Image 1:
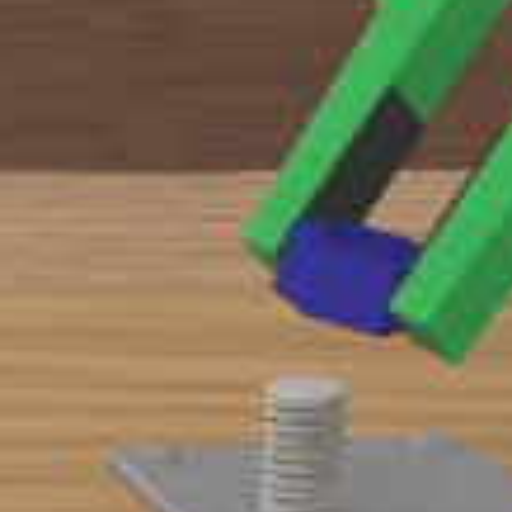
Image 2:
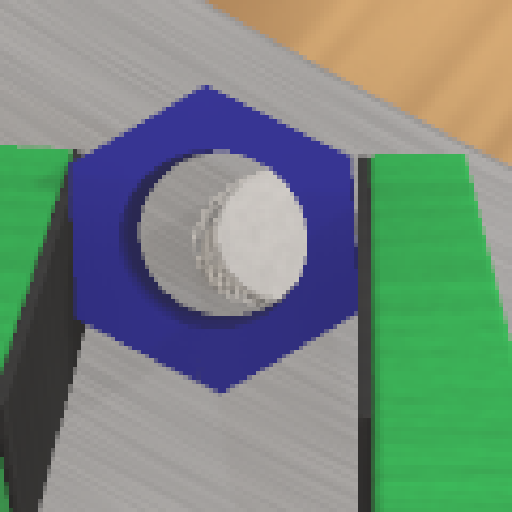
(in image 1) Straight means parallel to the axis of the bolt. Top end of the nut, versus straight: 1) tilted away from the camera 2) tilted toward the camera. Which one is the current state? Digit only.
2
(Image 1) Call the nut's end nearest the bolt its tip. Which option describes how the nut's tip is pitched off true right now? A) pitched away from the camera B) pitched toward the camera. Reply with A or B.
A
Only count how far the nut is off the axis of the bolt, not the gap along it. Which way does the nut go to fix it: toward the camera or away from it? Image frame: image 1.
Away from the camera, 2.9 mm.
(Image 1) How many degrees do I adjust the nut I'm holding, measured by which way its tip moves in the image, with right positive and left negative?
11.8°
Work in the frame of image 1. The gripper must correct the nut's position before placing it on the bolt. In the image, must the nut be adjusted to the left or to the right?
To the left
